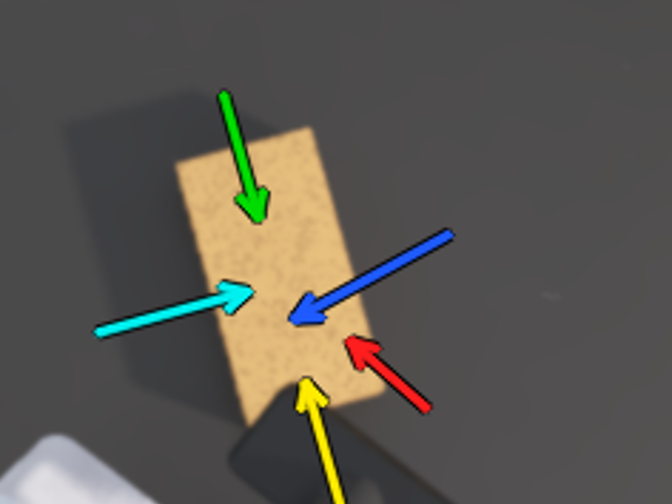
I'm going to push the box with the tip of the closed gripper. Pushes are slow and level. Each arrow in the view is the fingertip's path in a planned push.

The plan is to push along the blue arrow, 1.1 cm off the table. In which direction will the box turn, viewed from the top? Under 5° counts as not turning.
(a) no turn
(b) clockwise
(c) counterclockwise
b
